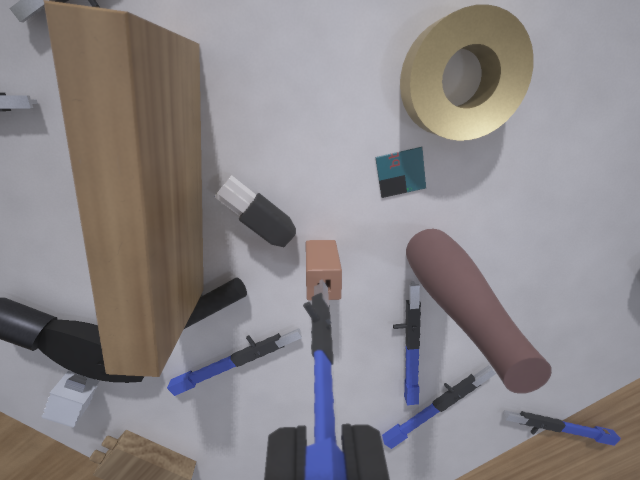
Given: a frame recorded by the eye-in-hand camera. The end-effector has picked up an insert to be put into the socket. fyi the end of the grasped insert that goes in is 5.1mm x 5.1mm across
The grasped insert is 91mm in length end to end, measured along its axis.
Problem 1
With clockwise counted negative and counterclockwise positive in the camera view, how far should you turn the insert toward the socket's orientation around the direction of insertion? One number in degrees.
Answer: -28°
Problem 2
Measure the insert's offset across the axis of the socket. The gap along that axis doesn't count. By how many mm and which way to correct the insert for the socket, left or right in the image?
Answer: 2 mm right
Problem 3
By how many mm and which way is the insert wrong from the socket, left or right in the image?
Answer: 2 mm left
